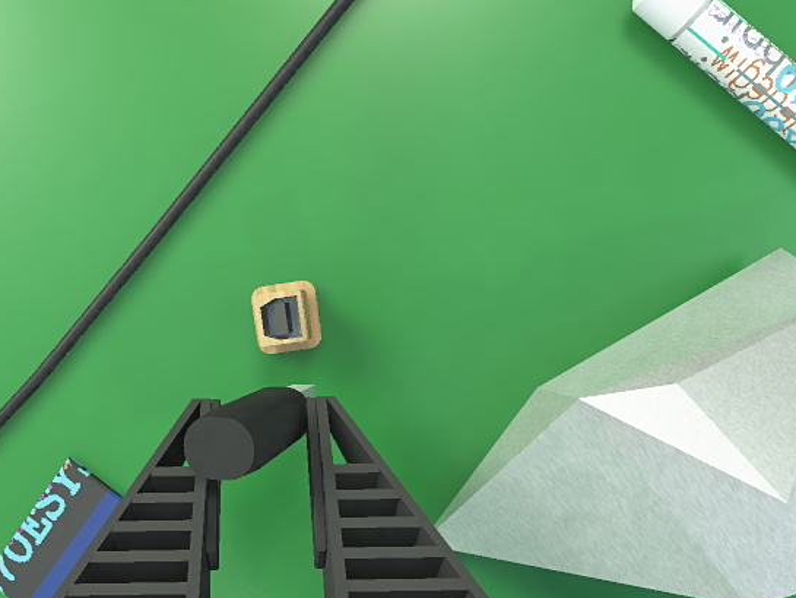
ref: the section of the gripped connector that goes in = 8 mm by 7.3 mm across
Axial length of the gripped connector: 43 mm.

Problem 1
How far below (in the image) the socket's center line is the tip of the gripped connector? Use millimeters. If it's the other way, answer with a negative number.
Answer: 16.7

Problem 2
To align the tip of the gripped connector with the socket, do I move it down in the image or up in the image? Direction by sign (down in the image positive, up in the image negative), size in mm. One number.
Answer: -16.7

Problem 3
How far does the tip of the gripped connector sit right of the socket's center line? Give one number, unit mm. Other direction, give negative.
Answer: 4.0

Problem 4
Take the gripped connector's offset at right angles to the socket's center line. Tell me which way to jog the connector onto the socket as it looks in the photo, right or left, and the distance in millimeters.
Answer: Left, 4.0 millimeters

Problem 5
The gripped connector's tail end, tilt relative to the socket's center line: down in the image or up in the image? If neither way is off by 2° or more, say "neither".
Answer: neither

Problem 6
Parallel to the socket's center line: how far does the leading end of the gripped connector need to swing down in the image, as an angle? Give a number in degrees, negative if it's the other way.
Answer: 1

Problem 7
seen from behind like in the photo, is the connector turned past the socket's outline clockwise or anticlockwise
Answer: clockwise

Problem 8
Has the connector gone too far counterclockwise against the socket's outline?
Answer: No
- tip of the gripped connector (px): (297, 404)
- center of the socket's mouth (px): (280, 318)
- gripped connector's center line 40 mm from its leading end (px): (225, 444)

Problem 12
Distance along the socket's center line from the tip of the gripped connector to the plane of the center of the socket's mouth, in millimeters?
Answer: Can't tell exactly from nearly end-on: probably 0 to 13 mm. A side view would help.
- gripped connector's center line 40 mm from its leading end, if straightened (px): (277, 442)
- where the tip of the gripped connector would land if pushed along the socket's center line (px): (299, 400)
